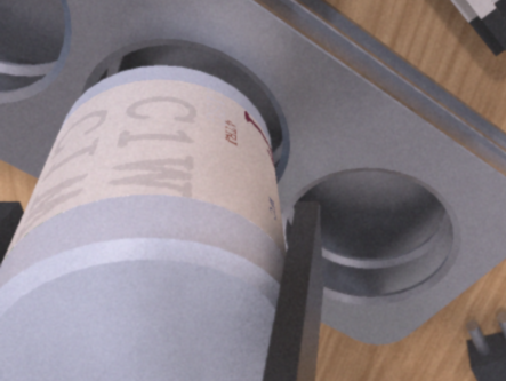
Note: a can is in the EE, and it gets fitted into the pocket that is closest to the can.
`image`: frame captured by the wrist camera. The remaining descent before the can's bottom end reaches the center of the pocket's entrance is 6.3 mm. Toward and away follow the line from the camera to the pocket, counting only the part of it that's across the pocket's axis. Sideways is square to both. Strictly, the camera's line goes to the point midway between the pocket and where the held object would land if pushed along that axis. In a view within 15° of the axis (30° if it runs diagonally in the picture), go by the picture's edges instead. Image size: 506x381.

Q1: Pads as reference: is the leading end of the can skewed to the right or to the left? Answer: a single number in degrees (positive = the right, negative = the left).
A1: -13
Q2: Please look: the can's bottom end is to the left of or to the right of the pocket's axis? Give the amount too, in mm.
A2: left, 1.3 mm
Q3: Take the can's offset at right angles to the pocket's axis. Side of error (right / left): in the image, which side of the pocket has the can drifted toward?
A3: Left
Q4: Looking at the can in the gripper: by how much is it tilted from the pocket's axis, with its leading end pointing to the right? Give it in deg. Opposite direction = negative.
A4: -13
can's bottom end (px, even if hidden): (171, 150)
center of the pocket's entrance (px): (186, 136)
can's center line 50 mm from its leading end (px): (150, 325)
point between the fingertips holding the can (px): (170, 242)
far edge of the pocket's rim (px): (150, 198)
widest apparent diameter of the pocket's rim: 200 px
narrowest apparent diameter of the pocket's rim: 155 px
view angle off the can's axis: 35°
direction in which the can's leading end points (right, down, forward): [-0.22, -0.55, 0.81]
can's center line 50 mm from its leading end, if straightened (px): (69, 325)
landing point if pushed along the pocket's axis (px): (180, 136)
